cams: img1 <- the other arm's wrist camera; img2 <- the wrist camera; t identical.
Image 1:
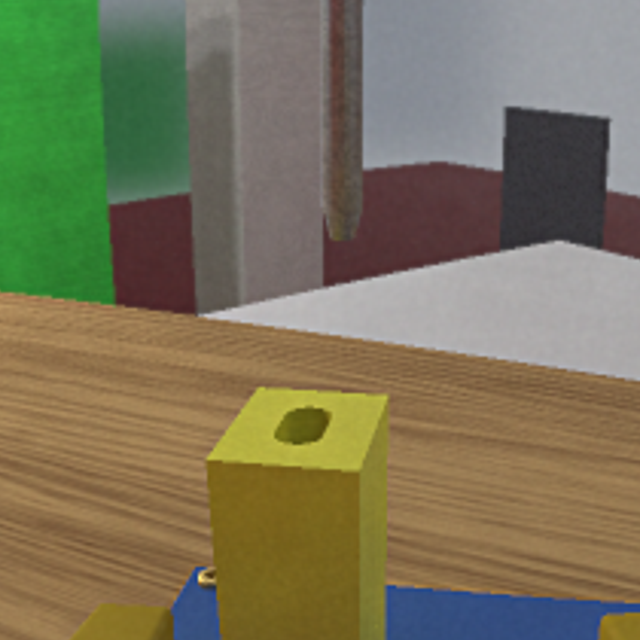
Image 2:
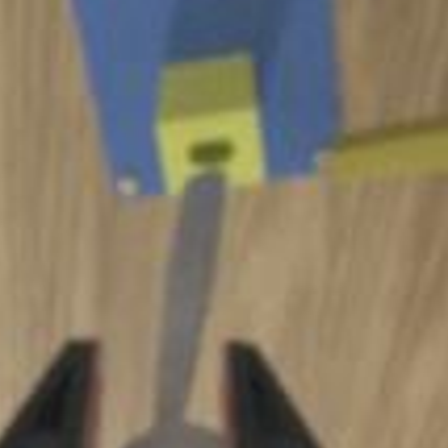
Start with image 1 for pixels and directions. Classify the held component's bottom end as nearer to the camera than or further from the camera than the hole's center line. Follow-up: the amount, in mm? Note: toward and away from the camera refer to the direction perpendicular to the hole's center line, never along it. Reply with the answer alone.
Nearer, 1 mm
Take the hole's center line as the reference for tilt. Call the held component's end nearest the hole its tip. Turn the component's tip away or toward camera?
away
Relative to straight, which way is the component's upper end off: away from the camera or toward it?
Its upper end is off away from the camera.
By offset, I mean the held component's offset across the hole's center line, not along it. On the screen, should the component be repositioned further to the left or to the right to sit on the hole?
It should be repositioned further to the left.
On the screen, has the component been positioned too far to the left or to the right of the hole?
It has been positioned too far to the right.
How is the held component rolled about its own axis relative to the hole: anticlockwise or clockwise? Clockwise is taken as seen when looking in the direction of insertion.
Anticlockwise
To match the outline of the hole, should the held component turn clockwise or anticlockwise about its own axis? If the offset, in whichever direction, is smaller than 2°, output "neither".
Clockwise
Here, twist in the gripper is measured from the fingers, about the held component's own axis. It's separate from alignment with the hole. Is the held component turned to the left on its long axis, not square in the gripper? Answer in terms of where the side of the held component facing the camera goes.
No
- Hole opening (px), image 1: [303, 425]
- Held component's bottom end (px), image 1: [341, 236]
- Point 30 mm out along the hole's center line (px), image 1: [299, 216]
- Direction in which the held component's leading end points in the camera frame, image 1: [-0.01, 0.94, 0.33]
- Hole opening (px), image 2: [211, 153]
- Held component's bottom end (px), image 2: [206, 174]
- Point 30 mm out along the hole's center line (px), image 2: [211, 199]
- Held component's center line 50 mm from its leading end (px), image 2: [190, 279]
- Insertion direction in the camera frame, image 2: [0.02, -0.60, 0.80]
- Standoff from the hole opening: 27 mm
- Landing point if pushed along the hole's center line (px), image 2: [206, 133]
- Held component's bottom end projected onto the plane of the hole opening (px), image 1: [342, 426]
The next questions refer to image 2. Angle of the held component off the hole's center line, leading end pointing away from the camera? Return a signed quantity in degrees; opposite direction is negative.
-1
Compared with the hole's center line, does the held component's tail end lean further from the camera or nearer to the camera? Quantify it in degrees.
Further, 1°
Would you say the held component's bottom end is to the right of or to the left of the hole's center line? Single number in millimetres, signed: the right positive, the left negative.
-1
